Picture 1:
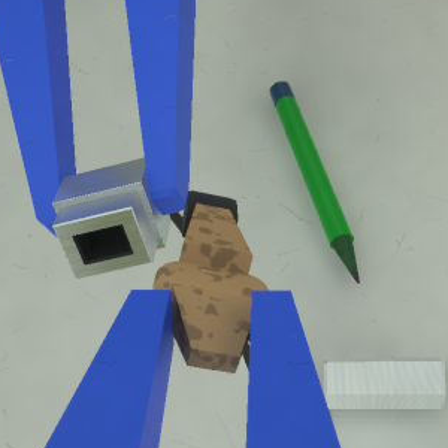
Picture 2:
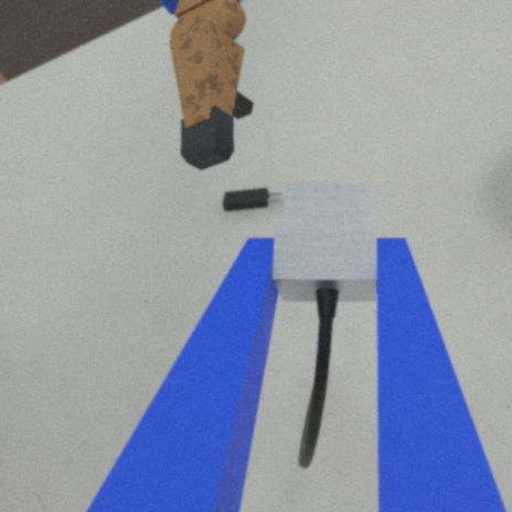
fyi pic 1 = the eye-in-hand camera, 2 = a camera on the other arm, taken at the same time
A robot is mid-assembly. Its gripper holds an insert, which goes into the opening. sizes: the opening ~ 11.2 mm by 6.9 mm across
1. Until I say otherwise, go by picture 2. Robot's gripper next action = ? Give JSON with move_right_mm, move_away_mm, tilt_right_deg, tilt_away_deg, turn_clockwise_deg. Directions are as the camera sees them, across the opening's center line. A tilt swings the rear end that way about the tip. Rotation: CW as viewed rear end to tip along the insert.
{"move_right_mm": 28.7, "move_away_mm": 1.6, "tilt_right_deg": 4, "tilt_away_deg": -1, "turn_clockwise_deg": -29}

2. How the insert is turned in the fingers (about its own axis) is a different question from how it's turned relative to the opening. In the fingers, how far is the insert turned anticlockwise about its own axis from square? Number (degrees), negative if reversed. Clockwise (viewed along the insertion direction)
-14
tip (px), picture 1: [209, 204]
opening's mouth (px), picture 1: [103, 245]
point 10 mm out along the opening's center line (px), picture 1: [95, 267]
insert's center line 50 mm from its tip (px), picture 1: [212, 331]
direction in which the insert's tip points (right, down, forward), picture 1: [-0.06, -0.54, 0.84]
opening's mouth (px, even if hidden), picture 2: [329, 194]
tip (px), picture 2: [207, 161]
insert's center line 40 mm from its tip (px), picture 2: [207, 18]
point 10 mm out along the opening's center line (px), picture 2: [330, 157]
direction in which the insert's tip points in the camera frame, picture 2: [0.08, 0.95, -0.31]
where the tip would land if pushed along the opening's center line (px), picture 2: [205, 183]
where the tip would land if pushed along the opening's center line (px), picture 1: [210, 193]
